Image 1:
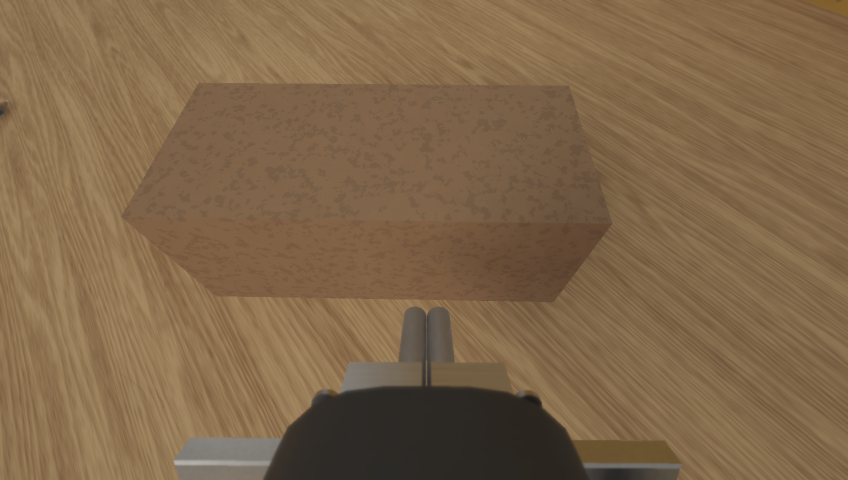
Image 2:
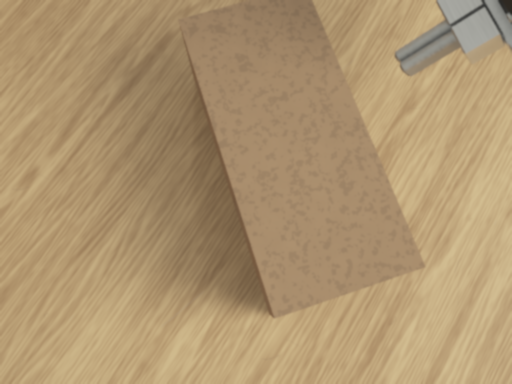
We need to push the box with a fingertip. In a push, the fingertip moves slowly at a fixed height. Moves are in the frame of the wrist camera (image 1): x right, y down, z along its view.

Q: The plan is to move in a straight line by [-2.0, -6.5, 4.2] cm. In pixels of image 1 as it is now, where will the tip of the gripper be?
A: [381, 161]

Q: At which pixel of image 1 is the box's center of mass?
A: [383, 196]

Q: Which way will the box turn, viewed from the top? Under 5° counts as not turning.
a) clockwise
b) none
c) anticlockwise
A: b
